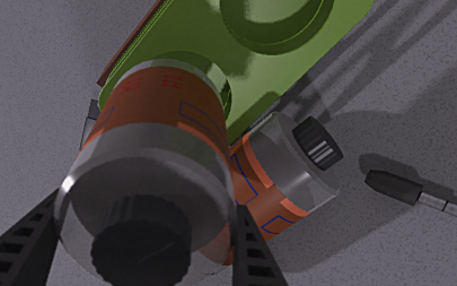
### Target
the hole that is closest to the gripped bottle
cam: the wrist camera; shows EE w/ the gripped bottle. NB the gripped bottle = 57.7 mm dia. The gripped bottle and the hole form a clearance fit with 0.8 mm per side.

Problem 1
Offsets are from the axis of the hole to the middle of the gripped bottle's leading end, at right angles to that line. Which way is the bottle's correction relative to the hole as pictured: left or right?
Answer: Right

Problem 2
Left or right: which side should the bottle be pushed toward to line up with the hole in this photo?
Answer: right

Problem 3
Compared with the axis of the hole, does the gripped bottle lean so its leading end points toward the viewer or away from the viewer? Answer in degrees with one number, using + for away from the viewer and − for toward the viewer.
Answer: 1.4

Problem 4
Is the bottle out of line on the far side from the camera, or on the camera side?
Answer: On the camera side, 5.4 mm.

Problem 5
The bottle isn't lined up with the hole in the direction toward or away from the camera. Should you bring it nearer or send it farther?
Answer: Farther

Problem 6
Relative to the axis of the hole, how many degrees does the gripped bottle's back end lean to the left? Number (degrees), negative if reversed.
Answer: 0.8

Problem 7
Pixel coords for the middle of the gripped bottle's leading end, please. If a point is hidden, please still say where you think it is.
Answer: (167, 114)

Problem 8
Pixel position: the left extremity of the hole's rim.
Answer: (129, 95)

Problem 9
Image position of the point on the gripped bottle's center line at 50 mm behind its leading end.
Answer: (158, 163)

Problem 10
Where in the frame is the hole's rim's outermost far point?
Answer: (175, 147)

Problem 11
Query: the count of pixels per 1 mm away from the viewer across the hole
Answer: 1.6

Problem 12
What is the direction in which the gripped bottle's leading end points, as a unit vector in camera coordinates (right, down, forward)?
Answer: [0.00, -0.52, 0.85]

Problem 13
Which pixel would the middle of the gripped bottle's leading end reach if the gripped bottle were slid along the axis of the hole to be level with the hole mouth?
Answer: (170, 92)

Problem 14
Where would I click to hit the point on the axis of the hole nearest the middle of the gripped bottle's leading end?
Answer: (179, 125)
